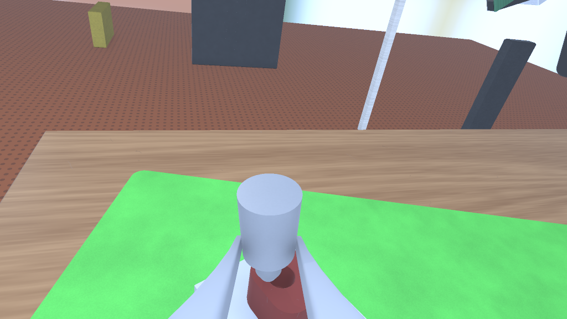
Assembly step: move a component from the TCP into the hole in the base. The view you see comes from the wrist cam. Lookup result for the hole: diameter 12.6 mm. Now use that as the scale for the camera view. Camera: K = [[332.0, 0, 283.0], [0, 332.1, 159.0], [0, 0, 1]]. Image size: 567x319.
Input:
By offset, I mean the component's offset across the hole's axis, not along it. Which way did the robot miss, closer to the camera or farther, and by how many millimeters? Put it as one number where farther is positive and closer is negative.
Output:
-3.3 mm

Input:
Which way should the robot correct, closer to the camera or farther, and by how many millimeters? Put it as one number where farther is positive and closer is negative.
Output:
+3.3 mm

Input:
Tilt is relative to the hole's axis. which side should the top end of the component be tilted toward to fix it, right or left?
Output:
right

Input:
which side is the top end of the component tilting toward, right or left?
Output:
left

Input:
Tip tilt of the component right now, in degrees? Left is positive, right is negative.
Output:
-6°

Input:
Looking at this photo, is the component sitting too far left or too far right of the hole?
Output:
It's sitting too far left.

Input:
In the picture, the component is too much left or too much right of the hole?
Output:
Too much left
